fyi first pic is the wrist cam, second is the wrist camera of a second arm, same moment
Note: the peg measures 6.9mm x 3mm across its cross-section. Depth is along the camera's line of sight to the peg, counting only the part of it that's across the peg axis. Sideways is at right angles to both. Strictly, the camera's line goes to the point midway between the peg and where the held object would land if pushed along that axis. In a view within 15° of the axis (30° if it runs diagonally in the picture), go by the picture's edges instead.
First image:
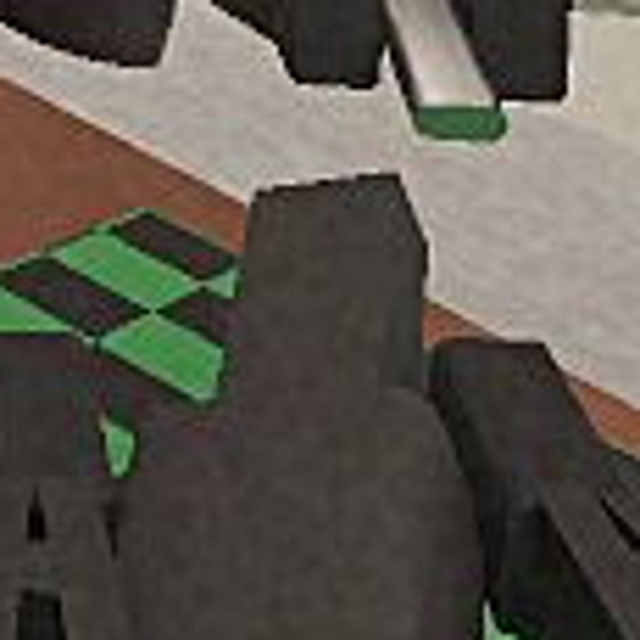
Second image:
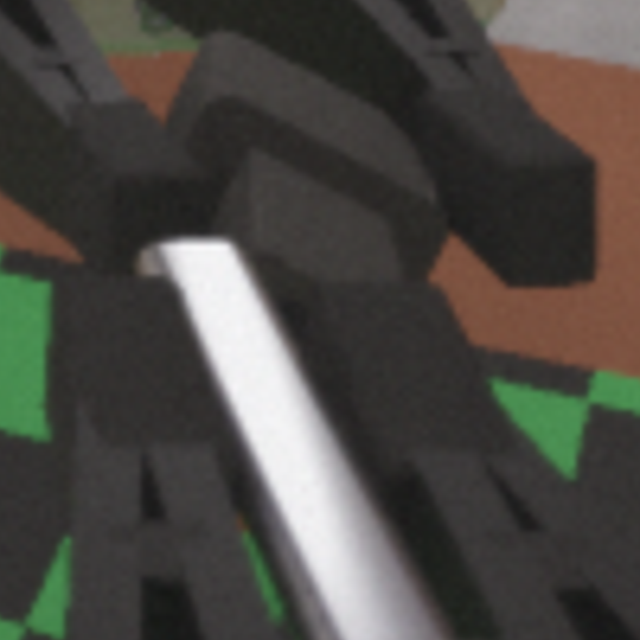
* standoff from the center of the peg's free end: 4 mm
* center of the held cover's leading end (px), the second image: [317, 343]
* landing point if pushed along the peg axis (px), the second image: [334, 373]

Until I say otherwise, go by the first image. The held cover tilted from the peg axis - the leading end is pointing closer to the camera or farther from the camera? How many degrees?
closer, 2 degrees

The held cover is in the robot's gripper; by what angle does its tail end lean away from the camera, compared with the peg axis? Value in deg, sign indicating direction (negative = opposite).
+2

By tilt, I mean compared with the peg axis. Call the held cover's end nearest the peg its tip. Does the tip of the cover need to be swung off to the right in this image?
No.

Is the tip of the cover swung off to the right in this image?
Yes.
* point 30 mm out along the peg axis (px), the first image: [573, 408]
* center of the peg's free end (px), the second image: [193, 268]

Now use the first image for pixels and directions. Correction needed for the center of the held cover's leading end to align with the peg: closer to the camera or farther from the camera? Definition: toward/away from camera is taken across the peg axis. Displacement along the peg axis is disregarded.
closer

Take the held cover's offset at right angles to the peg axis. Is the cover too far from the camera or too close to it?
Too far from the camera, by 3 mm.
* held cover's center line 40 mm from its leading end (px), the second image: [288, 165]

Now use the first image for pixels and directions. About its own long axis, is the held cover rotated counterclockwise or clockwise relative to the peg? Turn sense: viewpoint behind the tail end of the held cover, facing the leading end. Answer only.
counterclockwise

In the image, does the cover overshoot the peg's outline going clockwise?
No.
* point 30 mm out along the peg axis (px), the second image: [102, 82]
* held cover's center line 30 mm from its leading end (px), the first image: [295, 558]
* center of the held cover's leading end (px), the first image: [340, 217]
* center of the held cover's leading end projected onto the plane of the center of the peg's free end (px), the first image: [332, 188]
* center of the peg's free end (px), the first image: [459, 122]

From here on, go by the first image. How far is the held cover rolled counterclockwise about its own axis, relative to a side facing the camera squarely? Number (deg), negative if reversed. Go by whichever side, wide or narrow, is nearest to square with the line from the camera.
+25

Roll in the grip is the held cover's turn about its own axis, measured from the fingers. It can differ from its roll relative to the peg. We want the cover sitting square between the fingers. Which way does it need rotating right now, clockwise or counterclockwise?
It needs rotating clockwise, by 26°.

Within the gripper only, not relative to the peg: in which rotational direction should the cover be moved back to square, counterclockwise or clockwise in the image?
Clockwise
